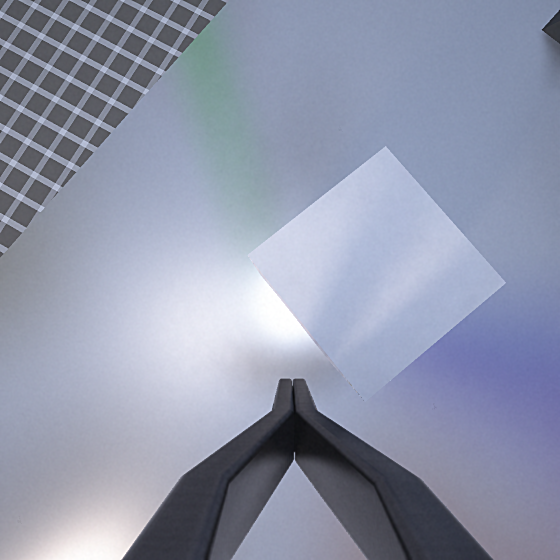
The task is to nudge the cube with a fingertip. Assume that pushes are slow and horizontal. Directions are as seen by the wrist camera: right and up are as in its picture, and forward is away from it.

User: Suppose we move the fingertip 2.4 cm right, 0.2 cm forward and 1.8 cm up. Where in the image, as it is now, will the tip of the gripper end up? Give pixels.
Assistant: (356, 350)

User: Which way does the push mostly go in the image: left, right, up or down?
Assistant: right

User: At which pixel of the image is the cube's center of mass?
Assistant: (353, 278)

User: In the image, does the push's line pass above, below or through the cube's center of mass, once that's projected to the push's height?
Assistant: Below it

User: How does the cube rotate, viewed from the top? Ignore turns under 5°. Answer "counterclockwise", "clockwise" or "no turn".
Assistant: counterclockwise
